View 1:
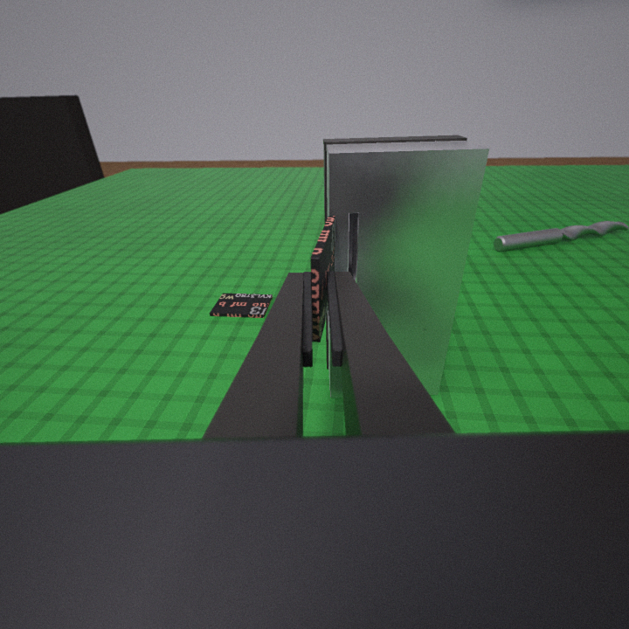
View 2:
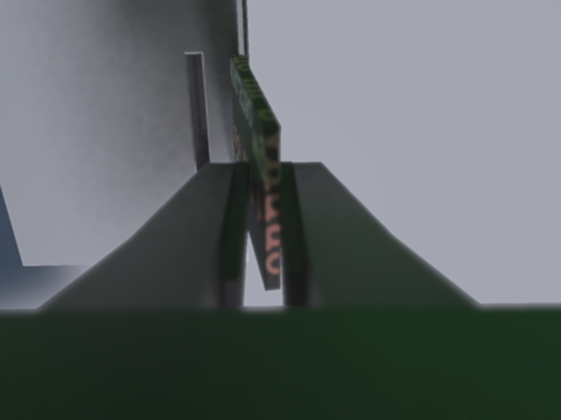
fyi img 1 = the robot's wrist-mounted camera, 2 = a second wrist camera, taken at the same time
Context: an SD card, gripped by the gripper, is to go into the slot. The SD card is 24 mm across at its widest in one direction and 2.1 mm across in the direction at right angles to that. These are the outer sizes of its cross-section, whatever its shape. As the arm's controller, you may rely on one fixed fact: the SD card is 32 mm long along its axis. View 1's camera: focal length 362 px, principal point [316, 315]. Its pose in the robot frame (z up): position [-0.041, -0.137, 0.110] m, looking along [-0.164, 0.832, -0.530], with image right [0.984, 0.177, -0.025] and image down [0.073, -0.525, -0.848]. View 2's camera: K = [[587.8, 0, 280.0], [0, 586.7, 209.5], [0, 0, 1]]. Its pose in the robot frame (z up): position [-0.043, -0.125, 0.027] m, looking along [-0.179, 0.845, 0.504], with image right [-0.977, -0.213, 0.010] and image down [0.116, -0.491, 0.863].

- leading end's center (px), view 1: [331, 253]
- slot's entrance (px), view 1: [352, 251]
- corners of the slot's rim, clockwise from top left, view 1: [349, 213], [358, 213], [355, 285], [348, 285]
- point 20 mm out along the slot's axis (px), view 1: [360, 279]
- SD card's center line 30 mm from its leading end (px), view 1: [316, 299]
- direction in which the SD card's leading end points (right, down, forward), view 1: [0.16, -0.53, 0.83]
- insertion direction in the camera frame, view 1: [-0.01, -0.53, 0.85]
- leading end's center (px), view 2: [238, 123]
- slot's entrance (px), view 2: [199, 124]
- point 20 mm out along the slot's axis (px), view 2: [186, 176]
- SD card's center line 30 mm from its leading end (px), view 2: [269, 207]
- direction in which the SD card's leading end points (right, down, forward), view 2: [-0.19, -0.49, 0.85]
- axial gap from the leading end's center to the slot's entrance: 0.3 mm
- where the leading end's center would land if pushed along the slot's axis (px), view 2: [238, 122]
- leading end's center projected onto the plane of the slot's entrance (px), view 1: [331, 252]
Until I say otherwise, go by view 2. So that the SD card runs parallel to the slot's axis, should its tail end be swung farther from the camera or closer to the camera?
farther
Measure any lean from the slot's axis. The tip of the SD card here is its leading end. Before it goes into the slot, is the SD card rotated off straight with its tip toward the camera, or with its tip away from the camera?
It's rotated with its tip away from the camera.
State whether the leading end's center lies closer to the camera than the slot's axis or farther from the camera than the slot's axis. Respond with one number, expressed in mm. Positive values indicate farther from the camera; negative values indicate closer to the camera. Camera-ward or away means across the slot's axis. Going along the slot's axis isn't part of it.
-1.7
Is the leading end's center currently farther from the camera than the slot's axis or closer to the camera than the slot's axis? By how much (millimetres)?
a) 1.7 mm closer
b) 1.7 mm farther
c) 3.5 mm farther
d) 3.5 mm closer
a
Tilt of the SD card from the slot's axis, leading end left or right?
left
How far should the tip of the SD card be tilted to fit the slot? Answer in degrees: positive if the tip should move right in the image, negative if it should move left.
+9.6°
